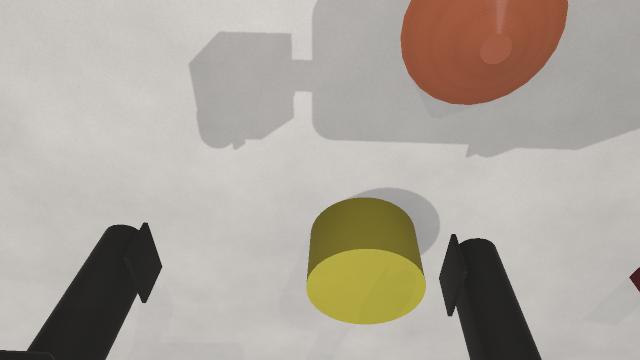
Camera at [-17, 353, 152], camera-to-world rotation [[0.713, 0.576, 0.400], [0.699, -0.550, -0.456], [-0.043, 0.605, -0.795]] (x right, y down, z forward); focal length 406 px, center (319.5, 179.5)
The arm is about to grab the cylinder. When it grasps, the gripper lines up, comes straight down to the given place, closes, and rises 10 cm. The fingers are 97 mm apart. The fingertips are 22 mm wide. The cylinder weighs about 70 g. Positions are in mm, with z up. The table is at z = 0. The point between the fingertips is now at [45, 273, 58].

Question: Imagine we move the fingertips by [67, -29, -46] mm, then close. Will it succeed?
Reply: Yes

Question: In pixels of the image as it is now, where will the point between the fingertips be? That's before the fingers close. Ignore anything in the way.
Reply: [362, 277]

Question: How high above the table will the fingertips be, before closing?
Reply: 12 mm
